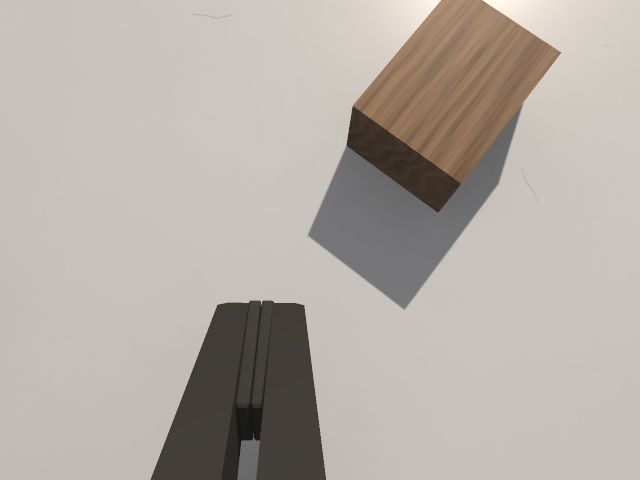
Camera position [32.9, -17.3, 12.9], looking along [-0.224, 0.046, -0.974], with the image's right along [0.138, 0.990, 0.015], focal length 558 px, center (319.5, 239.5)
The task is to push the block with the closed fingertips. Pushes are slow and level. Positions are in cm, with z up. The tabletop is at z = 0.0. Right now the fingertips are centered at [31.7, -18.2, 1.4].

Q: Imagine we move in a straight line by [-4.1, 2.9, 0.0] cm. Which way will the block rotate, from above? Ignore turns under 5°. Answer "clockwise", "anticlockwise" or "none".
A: clockwise

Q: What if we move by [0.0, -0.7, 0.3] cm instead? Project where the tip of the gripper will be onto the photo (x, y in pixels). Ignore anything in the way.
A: [226, 321]

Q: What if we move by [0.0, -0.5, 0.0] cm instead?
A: [237, 321]

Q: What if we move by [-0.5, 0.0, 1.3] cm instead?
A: [253, 282]

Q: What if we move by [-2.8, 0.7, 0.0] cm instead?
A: [279, 185]
